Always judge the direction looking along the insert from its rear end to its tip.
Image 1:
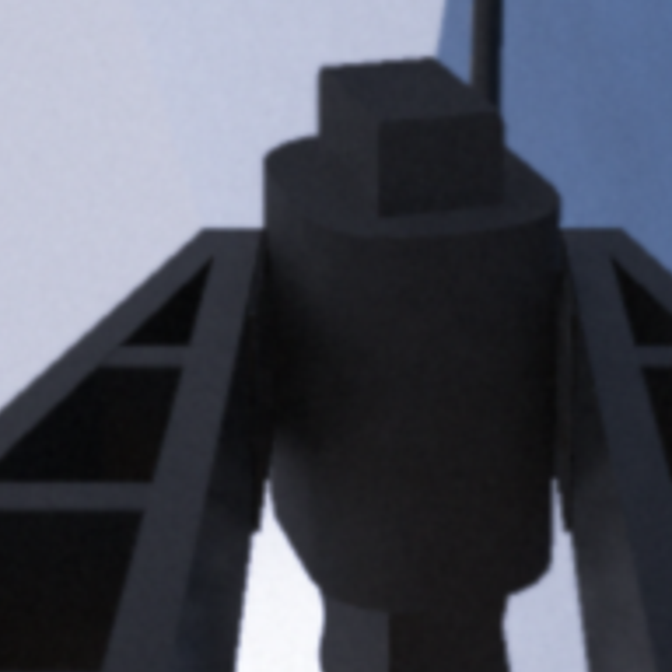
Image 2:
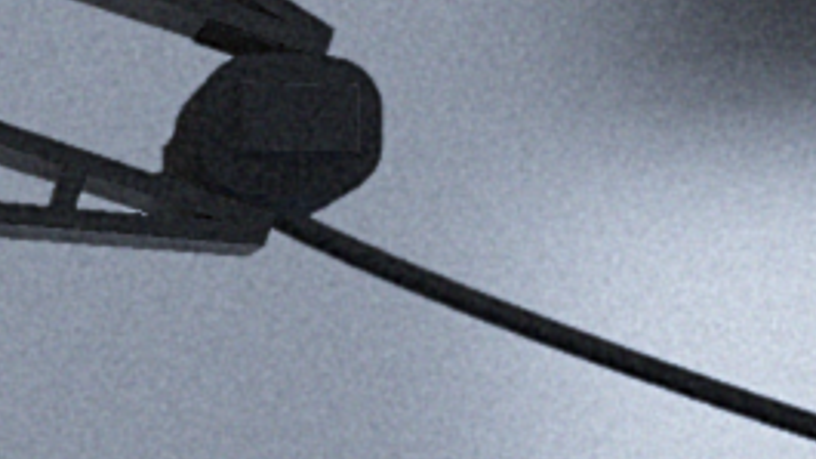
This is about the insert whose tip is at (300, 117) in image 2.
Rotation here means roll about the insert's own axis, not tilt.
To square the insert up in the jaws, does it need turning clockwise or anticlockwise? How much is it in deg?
18 degrees anticlockwise
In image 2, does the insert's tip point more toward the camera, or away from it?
toward
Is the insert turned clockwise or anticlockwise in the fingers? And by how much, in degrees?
18 degrees clockwise
